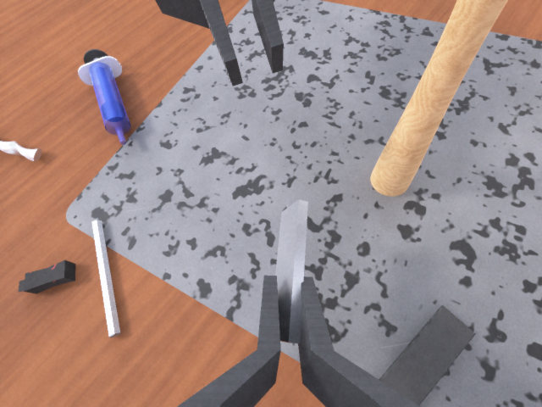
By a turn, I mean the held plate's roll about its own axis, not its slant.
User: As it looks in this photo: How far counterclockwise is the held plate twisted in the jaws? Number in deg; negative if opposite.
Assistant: -19

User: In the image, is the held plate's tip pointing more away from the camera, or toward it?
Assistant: away
